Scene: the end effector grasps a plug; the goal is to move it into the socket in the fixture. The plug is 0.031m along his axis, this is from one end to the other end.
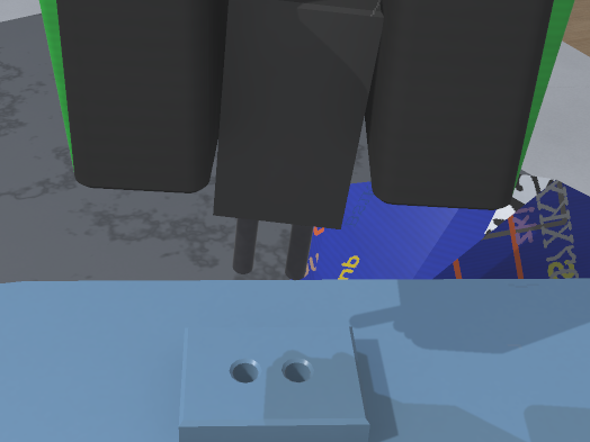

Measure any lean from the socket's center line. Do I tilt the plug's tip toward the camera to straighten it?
Yes.
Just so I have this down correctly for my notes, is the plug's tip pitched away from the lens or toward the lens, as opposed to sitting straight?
Away
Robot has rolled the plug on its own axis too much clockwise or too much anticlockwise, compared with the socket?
clockwise
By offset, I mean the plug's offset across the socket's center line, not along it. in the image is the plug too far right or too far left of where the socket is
too far left
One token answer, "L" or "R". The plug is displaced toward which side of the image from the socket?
L
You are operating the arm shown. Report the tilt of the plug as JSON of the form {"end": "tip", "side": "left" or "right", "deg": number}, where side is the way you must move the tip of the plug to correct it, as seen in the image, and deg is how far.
{"end": "tip", "side": "right", "deg": 3.9}
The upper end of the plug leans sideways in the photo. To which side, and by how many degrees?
Right, 3.9°
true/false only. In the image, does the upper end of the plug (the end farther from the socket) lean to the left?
false
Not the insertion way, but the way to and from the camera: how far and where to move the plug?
4.4 mm closer to the camera
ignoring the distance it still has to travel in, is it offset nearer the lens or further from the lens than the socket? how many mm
further from the lens, 4.4 mm
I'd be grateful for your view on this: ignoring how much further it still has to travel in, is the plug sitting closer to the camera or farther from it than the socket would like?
farther
